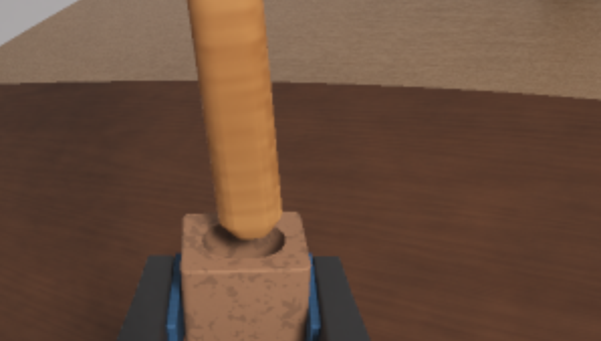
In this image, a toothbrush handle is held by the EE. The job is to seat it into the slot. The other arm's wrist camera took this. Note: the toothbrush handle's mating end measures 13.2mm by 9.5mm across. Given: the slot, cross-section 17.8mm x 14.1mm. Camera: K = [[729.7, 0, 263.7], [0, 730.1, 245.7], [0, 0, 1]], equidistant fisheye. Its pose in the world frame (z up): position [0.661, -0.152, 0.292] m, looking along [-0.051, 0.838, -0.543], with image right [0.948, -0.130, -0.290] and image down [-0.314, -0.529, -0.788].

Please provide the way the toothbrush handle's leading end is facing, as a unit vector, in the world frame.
[-0.20, 0.10, -0.98]
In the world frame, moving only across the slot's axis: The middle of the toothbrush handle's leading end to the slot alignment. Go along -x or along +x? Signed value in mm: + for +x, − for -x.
-2
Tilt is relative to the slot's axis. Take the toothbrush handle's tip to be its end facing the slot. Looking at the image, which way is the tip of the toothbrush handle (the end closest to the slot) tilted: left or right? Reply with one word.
right
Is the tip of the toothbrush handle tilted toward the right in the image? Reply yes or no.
yes
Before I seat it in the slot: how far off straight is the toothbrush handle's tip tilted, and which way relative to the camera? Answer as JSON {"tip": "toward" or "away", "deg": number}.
{"tip": "away", "deg": 5}
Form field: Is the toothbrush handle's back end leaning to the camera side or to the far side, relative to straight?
The back end leans 5° to the camera side.
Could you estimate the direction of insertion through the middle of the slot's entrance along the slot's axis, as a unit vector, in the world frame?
[-0.31, 0.03, -0.95]
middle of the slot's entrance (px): (243, 239)
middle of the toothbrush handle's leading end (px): (252, 230)
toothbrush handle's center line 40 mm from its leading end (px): (231, 55)
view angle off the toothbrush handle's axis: 53°
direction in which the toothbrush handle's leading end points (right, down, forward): [0.08, 0.78, 0.63]
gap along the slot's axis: 2 mm
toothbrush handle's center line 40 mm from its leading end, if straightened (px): (254, 47)
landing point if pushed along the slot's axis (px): (251, 239)
